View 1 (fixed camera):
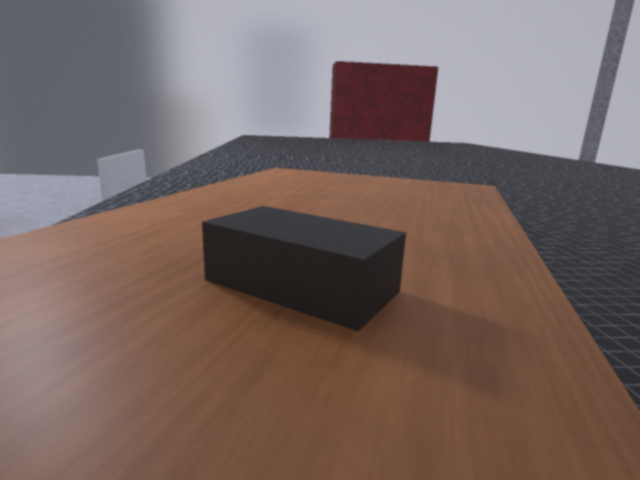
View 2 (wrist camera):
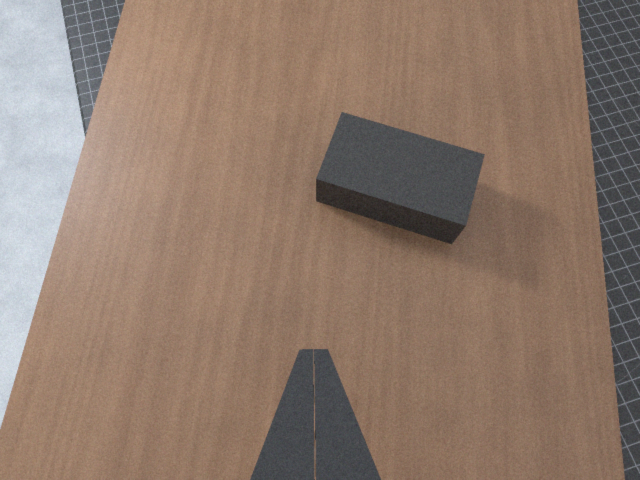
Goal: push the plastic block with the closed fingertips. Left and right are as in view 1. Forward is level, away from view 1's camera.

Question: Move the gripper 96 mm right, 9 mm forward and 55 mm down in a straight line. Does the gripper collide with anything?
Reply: No
